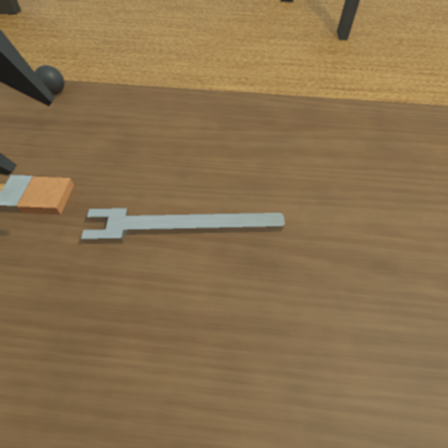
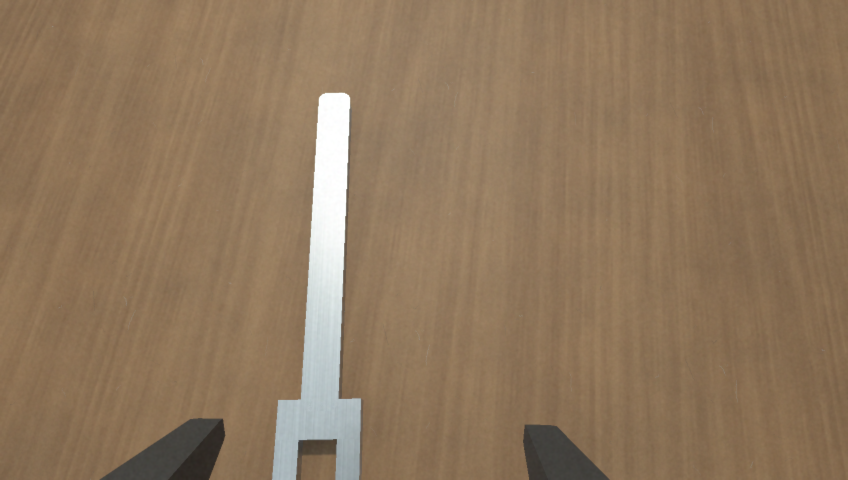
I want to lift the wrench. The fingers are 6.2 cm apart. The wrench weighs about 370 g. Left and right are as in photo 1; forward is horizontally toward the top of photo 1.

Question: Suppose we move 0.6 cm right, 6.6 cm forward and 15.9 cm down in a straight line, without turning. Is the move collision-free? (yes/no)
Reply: no
